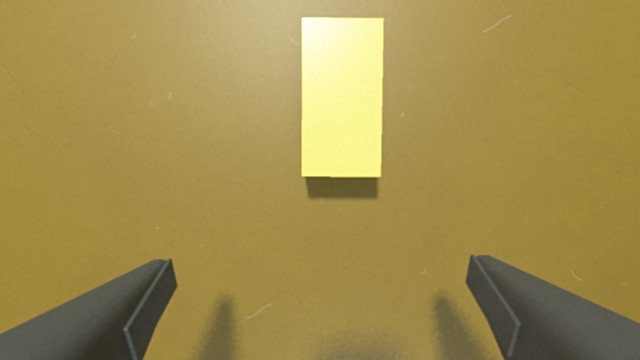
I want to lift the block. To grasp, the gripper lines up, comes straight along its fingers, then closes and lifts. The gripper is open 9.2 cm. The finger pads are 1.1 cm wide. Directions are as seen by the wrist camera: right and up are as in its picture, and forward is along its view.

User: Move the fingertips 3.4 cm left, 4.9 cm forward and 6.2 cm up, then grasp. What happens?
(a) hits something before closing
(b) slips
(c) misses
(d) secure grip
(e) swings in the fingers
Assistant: a

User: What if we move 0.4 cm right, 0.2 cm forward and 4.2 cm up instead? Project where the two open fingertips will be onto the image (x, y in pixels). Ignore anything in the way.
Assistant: (188, 139) and (476, 135)

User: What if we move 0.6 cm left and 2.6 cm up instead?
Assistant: (154, 188) and (446, 184)
